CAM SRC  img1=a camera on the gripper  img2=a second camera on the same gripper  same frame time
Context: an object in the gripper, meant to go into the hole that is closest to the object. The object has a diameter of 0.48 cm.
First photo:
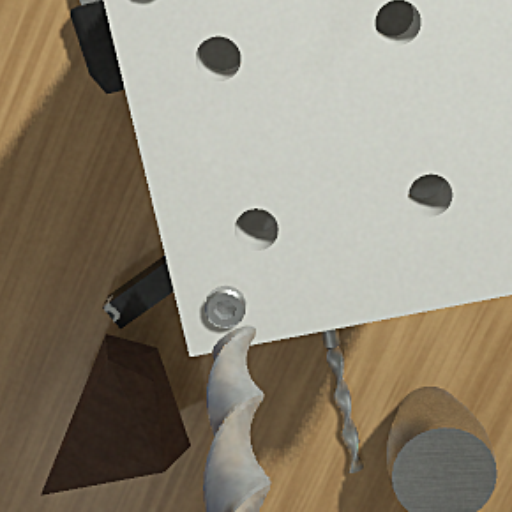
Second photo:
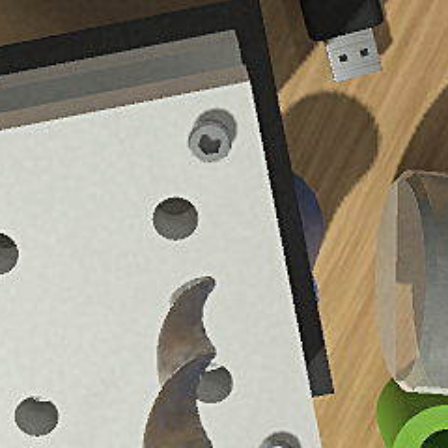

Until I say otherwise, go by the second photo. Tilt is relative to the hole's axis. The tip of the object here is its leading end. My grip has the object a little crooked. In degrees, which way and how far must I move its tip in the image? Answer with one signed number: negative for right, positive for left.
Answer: 4°
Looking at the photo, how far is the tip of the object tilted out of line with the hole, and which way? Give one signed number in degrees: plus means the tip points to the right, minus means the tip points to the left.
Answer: 4°
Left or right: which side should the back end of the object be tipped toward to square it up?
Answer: Right
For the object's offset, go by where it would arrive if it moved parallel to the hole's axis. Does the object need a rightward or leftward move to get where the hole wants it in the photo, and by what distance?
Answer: Leftward, 1.3 mm
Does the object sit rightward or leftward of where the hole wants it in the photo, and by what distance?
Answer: Rightward, 1.3 mm
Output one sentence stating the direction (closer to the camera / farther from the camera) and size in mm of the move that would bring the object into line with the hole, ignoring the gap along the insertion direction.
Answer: Move it 2.8 mm farther from the camera.
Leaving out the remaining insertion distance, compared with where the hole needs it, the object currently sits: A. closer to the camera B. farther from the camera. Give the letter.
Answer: A
